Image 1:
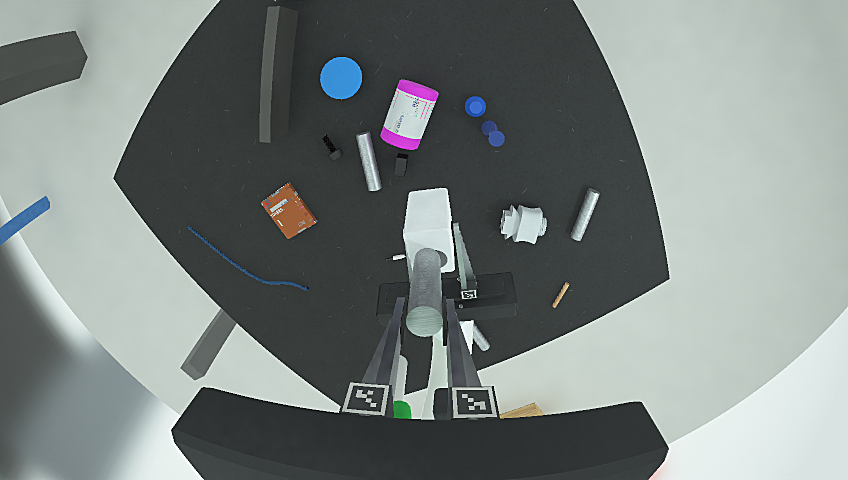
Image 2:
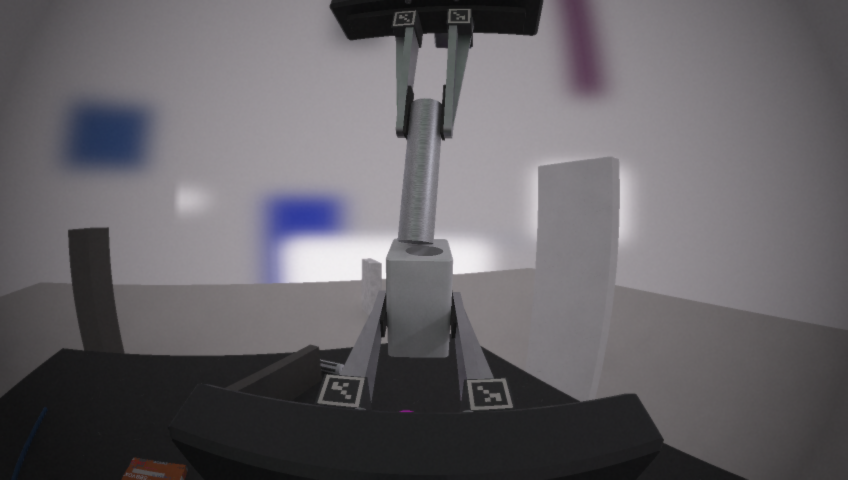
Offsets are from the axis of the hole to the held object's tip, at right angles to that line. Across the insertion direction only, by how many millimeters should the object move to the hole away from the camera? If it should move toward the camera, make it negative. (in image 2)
-4.2 mm
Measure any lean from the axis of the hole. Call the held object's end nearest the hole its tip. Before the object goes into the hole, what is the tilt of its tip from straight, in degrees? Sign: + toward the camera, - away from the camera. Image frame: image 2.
+20°
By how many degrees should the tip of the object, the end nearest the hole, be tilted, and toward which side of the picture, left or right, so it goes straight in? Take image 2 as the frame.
4° to the right
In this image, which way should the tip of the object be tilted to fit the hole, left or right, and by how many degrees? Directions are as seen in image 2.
Right, 4 degrees
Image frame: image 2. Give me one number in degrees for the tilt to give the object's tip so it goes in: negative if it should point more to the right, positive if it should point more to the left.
-4°
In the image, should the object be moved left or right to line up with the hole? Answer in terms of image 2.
Right
